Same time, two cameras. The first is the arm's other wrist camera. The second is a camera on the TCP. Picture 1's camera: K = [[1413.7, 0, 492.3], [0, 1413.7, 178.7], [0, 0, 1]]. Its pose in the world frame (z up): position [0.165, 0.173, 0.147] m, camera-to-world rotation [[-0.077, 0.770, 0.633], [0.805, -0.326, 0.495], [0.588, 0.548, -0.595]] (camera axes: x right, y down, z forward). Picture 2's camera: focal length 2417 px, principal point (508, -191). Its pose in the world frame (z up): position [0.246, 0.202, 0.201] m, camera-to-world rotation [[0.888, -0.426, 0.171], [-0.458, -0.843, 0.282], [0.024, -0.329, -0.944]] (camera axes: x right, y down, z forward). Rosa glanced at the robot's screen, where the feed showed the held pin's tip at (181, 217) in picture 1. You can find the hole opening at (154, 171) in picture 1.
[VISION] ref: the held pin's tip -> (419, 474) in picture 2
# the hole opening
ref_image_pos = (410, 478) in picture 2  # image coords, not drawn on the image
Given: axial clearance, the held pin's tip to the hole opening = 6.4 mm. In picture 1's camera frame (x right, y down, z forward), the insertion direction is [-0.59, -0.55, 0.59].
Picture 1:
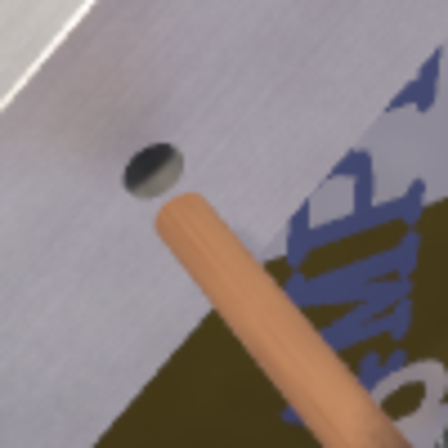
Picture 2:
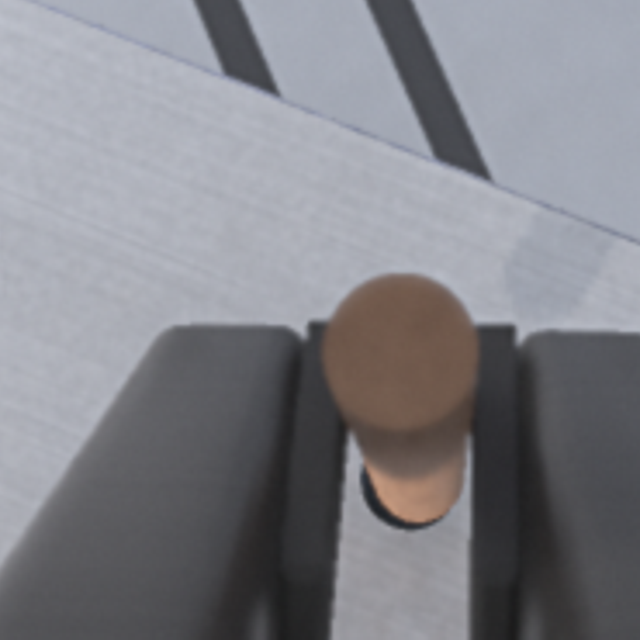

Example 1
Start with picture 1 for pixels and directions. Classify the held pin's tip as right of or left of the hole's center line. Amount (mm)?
0.6 mm left

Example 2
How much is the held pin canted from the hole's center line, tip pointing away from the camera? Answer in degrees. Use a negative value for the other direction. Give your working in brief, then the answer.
If it were straight, the held pin would be seen about 46° from end-on
It's seen about 46° from end-on
Its back end leans 46 - 46 = 0°
=> 0

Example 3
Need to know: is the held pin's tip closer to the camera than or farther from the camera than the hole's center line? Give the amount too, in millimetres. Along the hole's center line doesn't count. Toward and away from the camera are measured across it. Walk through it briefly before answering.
Tip at (181, 217), hole at (154, 171)
Gap along the axis ≈ 6.4 mm
Pushed straight in, it lands at (149, 177)
Its miss has a component of 1.6 px farther from the camera
Scale that way ≈ 8.03 px/mm
Offset = 1.6 / 8.03 = 0.2 mm
=> 0.2 mm farther

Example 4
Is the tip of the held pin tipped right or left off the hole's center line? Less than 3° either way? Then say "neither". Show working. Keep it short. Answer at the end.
Tip at (181, 217)
30 mm back along its center line: (364, 442)
If it were straight, that would be at (364, 442)
The difference has a component of 0.0 px left
At about 13.54 px/mm, that's 0.0 / 13.54 = 0.0 mm
Its back end leans asin(0.0 / 30) = 0° that way
=> neither
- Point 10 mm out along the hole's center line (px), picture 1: (205, 234)
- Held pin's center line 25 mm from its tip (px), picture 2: (414, 437)
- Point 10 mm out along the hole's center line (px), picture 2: (407, 465)
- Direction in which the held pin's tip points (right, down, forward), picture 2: [-0.02, 0.33, 0.94]
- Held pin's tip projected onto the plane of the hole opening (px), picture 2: (420, 482)

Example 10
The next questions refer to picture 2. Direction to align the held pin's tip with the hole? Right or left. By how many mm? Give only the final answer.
0.6 mm left
